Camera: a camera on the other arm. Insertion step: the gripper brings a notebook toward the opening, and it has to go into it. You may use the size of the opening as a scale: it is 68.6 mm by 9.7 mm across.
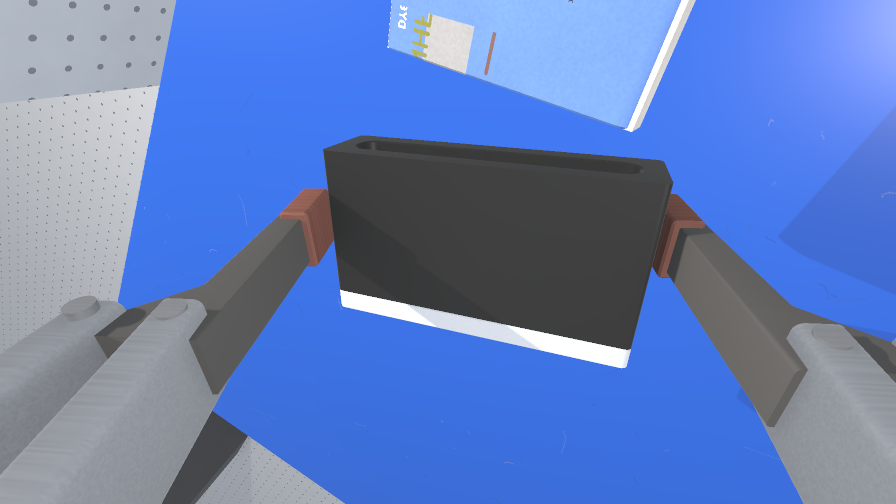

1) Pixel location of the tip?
(498, 82)
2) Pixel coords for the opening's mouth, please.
(486, 155)
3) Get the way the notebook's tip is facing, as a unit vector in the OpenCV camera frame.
[-0.18, 0.81, 0.56]
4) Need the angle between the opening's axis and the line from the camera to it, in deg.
77°
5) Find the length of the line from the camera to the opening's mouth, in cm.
10.4 cm
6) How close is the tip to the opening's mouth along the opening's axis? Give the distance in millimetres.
15.6 mm
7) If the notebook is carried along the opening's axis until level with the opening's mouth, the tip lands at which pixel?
(494, 147)
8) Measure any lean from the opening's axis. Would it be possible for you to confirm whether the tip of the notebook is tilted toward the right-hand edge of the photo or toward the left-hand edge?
It is tilted toward the left-hand edge.
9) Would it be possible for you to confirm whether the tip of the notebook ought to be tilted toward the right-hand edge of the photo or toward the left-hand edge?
It ought to be tilted toward the right-hand edge.
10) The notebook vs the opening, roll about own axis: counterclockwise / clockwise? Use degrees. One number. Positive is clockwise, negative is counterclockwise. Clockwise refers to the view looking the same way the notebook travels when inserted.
+16
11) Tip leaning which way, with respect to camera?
Away from the camera.
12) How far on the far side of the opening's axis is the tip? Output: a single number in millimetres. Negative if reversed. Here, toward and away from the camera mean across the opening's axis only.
+8.0
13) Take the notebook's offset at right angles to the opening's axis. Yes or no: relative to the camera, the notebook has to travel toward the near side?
Yes
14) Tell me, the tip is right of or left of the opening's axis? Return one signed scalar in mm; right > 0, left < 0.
+1.7
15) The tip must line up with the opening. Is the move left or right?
left
